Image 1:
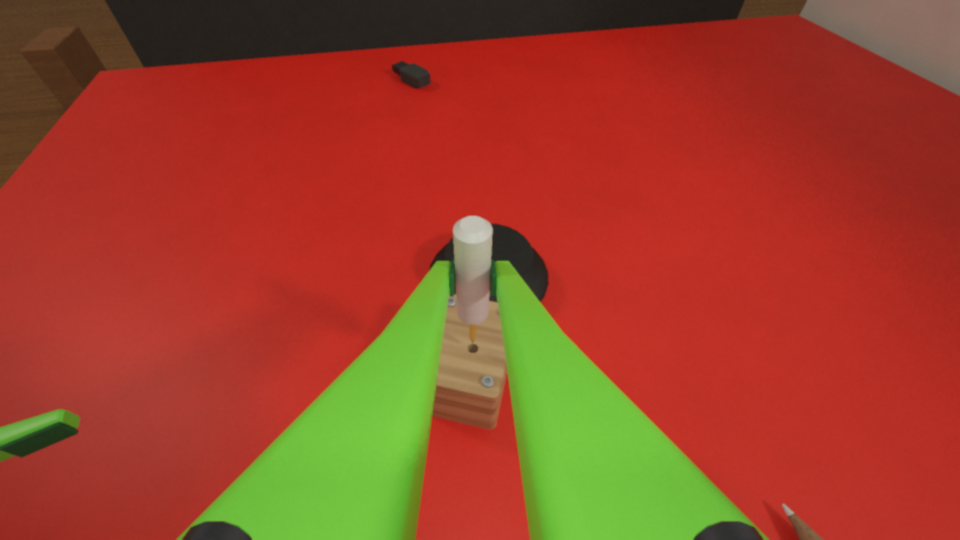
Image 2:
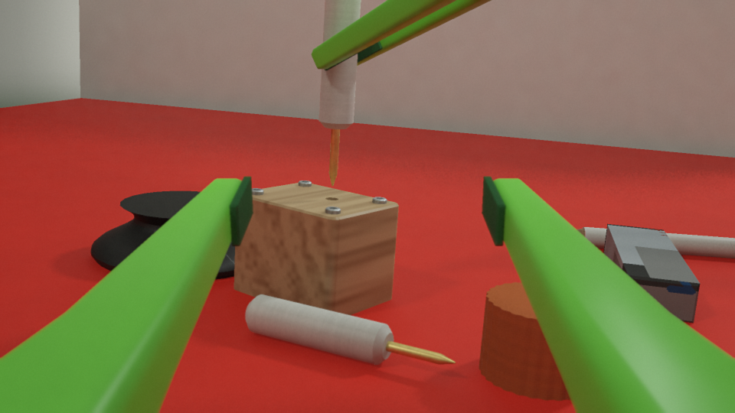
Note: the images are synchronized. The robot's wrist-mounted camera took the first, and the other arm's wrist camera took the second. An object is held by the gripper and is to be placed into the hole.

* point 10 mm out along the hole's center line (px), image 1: [473, 335]
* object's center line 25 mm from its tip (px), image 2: [336, 111]
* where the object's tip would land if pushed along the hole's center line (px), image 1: [472, 348]
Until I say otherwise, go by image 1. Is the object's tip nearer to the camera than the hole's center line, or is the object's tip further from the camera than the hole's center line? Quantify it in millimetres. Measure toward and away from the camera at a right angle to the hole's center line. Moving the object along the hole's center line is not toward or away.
0 mm
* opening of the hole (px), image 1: [473, 348]
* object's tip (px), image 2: [332, 186]
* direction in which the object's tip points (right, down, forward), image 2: [-0.06, 0.97, 0.22]
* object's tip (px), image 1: [472, 342]
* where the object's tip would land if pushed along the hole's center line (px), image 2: [331, 198]
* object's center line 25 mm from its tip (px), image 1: [472, 305]
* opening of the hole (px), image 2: [331, 198]
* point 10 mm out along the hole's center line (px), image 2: [333, 169]
